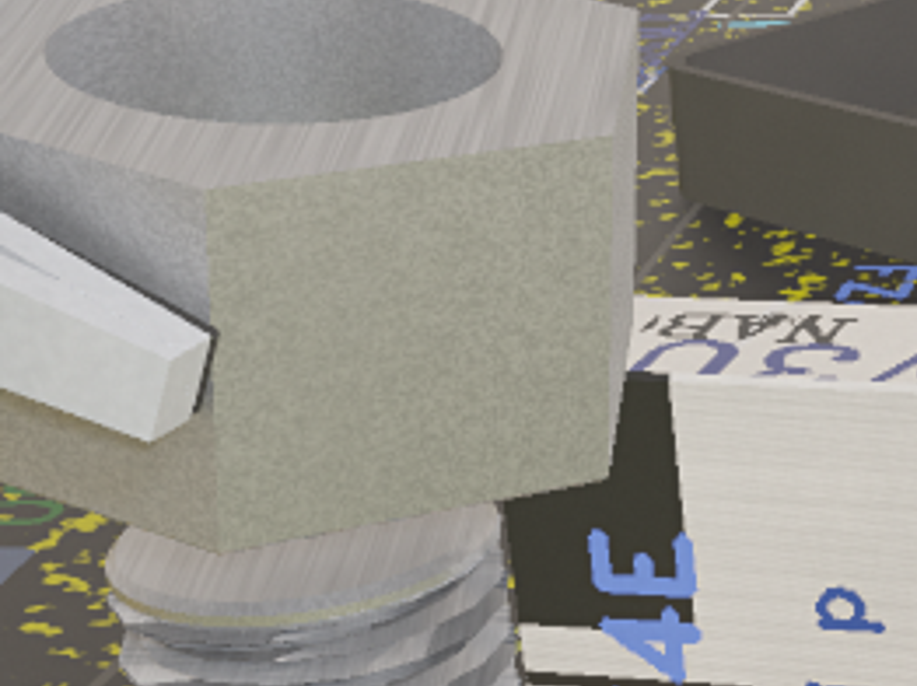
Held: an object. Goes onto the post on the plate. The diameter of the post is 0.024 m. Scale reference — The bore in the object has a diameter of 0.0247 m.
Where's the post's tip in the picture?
(301, 526)
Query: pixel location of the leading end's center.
(287, 386)
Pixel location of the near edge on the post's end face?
(312, 595)
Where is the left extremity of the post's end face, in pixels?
(114, 554)
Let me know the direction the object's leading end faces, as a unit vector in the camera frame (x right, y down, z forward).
[-0.08, 0.90, 0.42]
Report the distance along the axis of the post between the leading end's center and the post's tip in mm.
10 mm
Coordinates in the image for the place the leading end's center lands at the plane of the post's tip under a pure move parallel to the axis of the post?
(311, 538)
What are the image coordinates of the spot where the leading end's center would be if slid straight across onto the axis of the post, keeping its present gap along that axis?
(278, 375)
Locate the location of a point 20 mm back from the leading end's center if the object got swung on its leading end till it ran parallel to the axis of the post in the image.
(235, 51)
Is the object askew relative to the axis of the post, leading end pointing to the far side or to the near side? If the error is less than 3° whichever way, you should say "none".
far side
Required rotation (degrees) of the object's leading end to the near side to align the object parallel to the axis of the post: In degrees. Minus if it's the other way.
5
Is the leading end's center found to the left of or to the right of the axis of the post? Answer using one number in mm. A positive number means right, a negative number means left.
0
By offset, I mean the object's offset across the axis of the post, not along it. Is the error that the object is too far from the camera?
No
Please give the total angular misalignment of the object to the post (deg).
8°
